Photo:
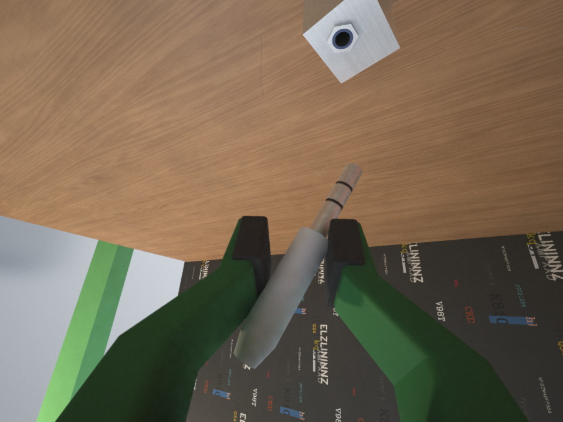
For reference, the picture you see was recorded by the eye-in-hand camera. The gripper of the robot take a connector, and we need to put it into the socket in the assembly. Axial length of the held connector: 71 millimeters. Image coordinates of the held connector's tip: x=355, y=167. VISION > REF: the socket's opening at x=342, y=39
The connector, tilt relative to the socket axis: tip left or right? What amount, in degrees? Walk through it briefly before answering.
Tip at x=355, y=167
50 mm back along its center line: x=283, y=291
If it were straight, that would be at x=364, y=317
The difference has a component of 78.8 px left
At about 3.42 px/mm, that's 78.8 / 3.42 = 23.0 mm
Its back end leans asin(23.0 / 50) = 27° that way, so its tip points right
Answer: Right, 27°
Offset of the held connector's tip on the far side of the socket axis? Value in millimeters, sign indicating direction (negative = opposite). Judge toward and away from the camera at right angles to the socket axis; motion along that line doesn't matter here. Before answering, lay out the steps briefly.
Tip at x=355, y=167, socket at x=342, y=39
Gap along the axis ≈ 69.3 mm
Pushed straight in, it lands at x=346, y=39
Its miss has a component of 1.5 px to the far side
Scale that way ≈ 2.1 px/mm
Offset = 1.5 / 2.1 = 0.7 mm
Answer: +0.7
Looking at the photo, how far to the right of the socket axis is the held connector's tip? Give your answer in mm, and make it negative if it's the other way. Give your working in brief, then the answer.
Tip at x=355, y=167, socket at x=342, y=39
Gap along the axis ≈ 69.3 mm
Pushed straight in, it lands at x=346, y=39
Its miss has a component of 4.3 px right
Scale that way ≈ 2.27 px/mm
Offset = 4.3 / 2.27 = 1.9 mm
Answer: +1.9
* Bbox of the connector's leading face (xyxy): [349, 163, 360, 171]
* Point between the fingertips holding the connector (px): x=297, y=243
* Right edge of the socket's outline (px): x=350, y=37
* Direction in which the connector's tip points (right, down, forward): [0.52, -0.80, 0.29]
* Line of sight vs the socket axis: 34°
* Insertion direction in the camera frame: [0.06, -0.92, 0.38]
